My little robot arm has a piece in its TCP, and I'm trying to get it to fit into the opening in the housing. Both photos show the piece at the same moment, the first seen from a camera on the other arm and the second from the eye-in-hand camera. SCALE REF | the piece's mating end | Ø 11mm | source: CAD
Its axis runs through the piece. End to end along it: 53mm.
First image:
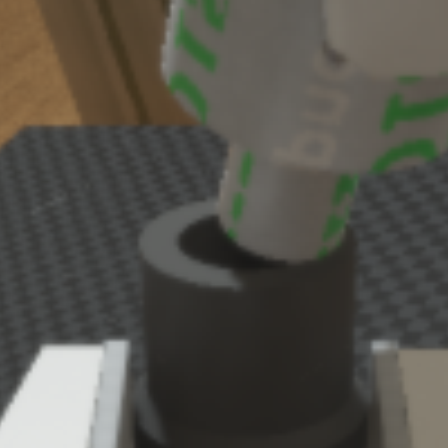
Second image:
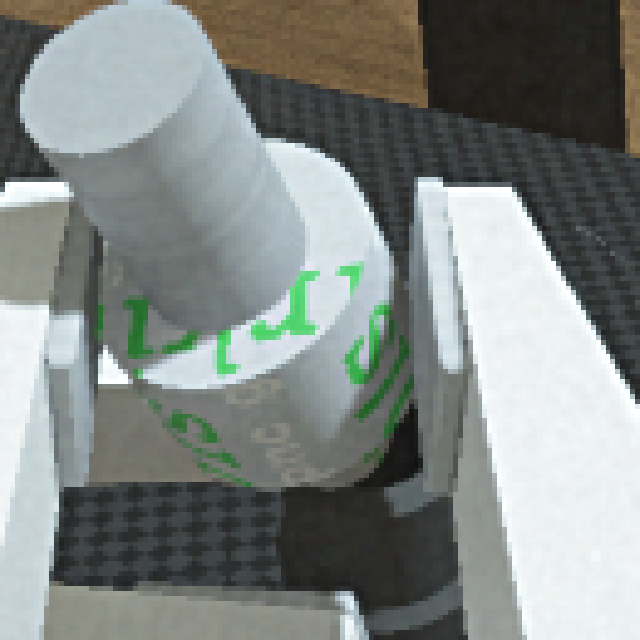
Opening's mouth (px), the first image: (248, 239)
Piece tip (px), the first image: (279, 223)
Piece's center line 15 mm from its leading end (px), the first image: (317, 69)
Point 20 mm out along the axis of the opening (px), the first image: (246, 15)
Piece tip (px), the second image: (336, 438)
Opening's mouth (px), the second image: (371, 437)
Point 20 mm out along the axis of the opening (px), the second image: (355, 292)
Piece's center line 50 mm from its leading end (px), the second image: (129, 103)
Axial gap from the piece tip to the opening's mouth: 2.7 mm
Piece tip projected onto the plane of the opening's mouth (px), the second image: (339, 456)
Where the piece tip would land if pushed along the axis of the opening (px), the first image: (279, 252)

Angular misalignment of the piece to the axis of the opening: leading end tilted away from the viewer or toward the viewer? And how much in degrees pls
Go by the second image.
Away, 8.3°

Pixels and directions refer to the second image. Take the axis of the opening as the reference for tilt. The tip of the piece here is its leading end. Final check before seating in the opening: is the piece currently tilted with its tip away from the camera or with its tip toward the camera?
It is tilted with its tip 8.3° away from the camera.

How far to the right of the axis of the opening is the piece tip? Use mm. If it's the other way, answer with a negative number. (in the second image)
-3.3

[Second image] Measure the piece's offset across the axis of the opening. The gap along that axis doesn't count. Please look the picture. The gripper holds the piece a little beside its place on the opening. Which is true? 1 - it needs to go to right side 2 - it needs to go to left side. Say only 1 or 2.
1

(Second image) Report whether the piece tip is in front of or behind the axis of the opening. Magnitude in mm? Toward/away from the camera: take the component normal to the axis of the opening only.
In front, 1.9 mm

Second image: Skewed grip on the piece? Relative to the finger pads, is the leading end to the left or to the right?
Right

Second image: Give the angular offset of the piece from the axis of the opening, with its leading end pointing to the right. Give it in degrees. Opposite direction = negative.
13.2
